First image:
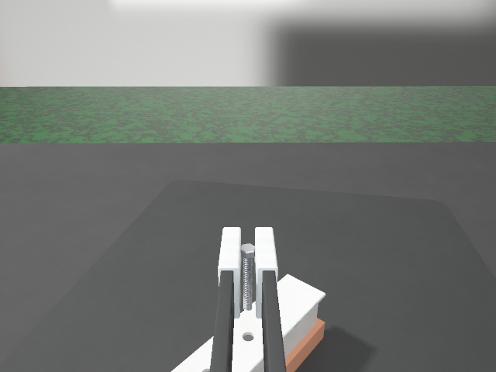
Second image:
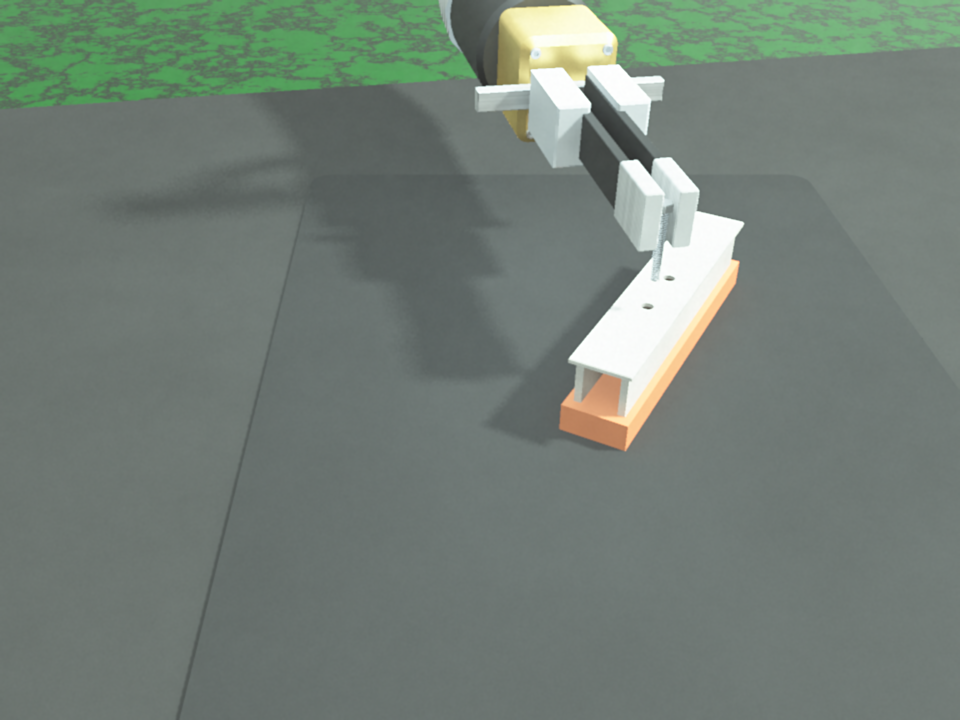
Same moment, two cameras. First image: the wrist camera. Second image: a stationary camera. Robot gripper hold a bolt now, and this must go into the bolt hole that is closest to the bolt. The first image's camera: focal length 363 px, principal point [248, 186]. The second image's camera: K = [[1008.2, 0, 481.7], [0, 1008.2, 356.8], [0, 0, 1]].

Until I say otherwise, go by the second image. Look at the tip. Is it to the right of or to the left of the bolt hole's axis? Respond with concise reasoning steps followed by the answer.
Tip at [654, 279], bolt hole at [647, 306]
Gap along the axis ≈ 13.8 mm
Pushed straight in, it lands at [650, 310]
Its miss has a component of 3.9 px to the right
Scale that way ≈ 2.57 px/mm
Offset = 3.9 / 2.57 = 1.5 mm
Final answer: right

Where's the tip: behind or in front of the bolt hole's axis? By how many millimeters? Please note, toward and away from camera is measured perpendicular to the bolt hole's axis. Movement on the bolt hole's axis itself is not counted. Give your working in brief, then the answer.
The second image: tip at [654, 279], bolt hole at [647, 306]
The first image: tip at [247, 308], bolt hole at [248, 336]
Let g be the gap along the axis, d the offset away from the second image's camera, and s the offset to the right in the second image
s ≈ 1.5 mm
In the second image it looks 10.4 mm out along the axis: 0.86 g + 0.51 d = 10.4
In the first image it looks 11.6 mm out along the axis: 0.67 g - 0.67 d + 0.3 s = 11.6
Solving: g = 13.8 mm, d = -2.9 mm
Final answer: in front, 2.9 mm
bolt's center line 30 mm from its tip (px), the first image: [247, 253]
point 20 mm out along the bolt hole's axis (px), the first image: [248, 302]
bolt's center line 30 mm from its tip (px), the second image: [664, 209]
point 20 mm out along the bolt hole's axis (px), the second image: [653, 261]
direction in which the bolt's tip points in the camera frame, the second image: [-0.02, 0.82, 0.57]
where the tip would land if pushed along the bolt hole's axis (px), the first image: [247, 331]
